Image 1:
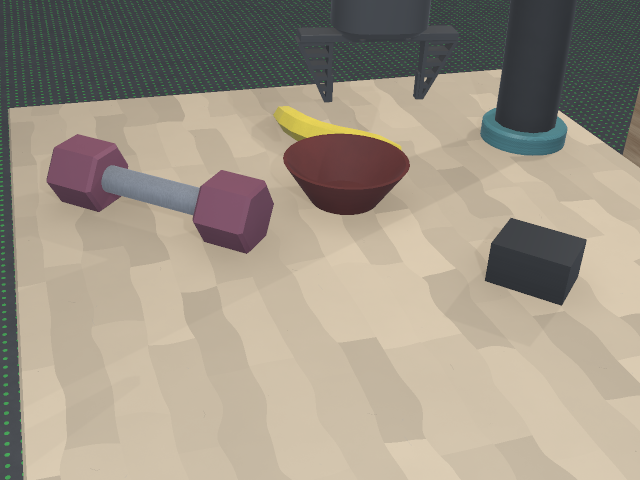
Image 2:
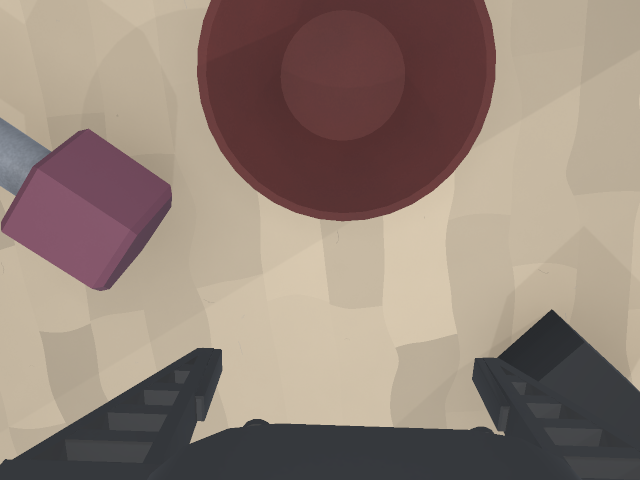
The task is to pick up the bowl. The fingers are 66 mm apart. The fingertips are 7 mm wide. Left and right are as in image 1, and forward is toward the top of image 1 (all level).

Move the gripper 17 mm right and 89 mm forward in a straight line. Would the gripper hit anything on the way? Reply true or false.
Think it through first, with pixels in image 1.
Path of the gripper's tip: [373, 99] to [387, 61]
Height above the table: 127 mm to 127 mm
Nothing is in the way.
Answer: false
